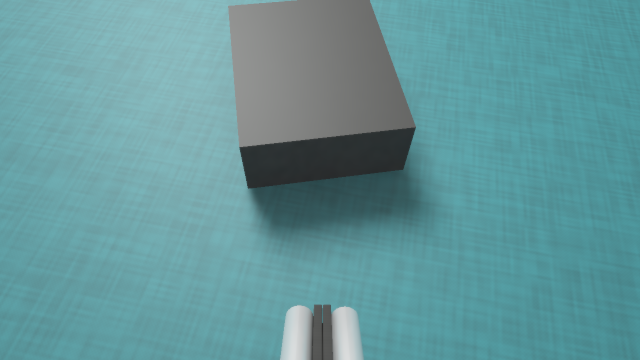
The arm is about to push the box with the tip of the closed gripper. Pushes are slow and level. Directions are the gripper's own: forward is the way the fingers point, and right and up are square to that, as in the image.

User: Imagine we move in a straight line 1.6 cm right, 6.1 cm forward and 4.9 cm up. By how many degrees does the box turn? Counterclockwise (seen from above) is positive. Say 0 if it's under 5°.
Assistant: 20

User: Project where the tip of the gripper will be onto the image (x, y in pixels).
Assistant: [370, 103]

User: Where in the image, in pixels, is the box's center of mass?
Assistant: [312, 84]
